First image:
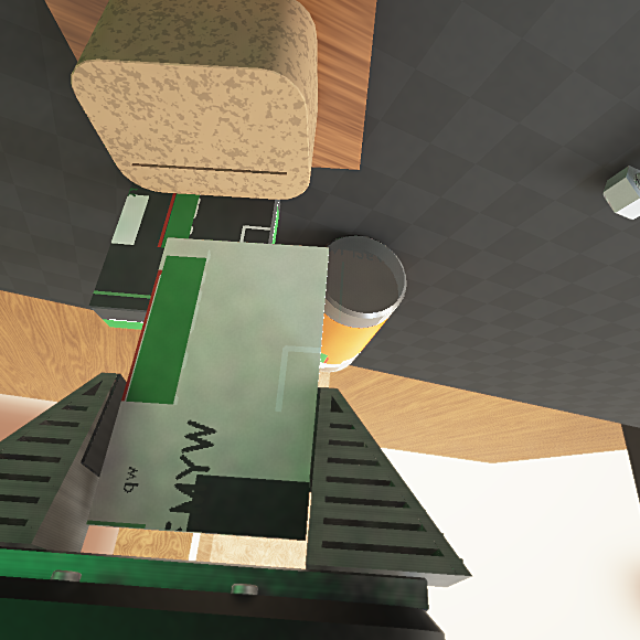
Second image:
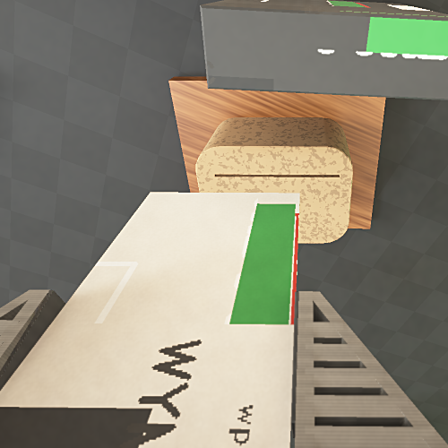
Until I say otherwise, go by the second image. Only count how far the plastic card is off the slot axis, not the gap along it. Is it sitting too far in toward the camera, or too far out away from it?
Too far in toward the camera

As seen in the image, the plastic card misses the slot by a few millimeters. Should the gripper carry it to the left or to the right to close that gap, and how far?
To the right, 18 mm

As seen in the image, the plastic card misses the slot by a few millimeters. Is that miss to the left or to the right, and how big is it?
To the left, 18 mm

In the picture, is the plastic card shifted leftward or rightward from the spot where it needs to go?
It's shifted leftward.
